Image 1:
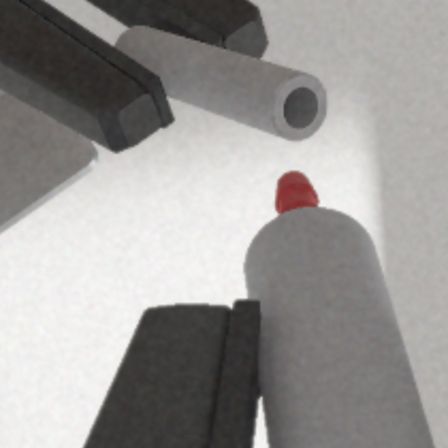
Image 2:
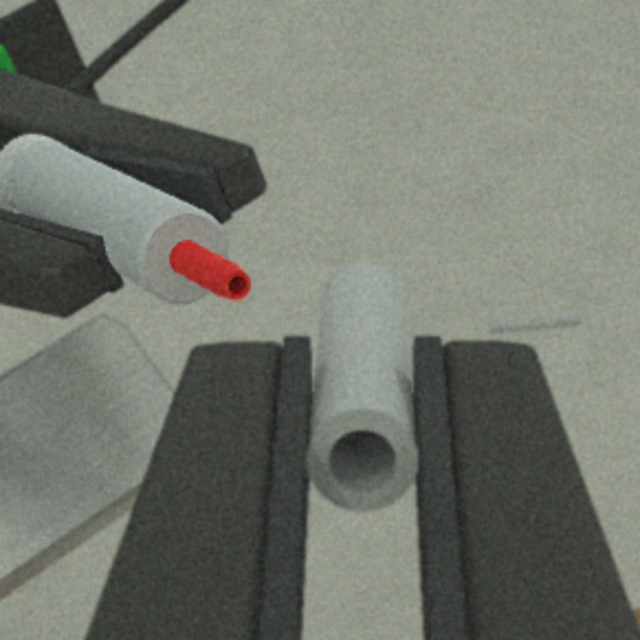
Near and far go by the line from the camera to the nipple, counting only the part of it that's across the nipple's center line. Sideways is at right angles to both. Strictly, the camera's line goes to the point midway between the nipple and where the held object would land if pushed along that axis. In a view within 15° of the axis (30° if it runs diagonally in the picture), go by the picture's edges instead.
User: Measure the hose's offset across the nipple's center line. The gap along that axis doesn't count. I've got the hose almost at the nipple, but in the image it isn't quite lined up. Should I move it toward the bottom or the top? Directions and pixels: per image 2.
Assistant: bottom
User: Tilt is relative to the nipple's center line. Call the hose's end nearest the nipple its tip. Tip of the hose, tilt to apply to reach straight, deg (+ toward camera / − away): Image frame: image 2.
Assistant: 26°
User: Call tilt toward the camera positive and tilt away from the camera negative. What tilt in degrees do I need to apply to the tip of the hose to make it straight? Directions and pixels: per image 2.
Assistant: +26°
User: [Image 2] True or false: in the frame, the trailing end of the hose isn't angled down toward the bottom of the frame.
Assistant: False
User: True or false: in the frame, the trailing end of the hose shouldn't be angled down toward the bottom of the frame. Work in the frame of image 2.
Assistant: True
